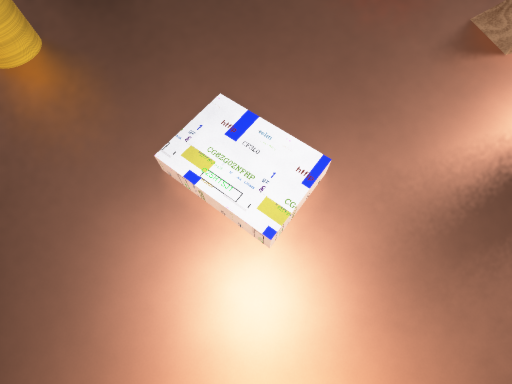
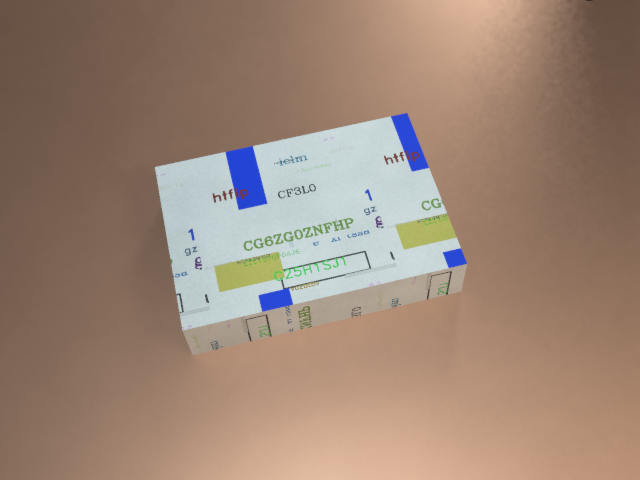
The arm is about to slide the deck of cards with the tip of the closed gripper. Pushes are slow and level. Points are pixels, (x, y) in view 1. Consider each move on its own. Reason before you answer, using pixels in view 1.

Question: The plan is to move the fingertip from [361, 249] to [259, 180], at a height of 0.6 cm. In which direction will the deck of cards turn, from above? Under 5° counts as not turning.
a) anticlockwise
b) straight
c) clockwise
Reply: Center of mass: [243, 164]
Looking along the push, its line passes 0.2 cm left of the center of mass.
That leaves almost no lever to turn it.
Answer: b

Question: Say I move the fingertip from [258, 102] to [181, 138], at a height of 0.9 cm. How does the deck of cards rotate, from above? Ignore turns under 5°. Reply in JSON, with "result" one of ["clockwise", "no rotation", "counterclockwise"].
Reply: Center of mass: [243, 164]
Looking along the push, its line passes 4.0 cm right of the center of mass.
Pushing on the right turns it counterclockwise.
Answer: {"result": "counterclockwise"}
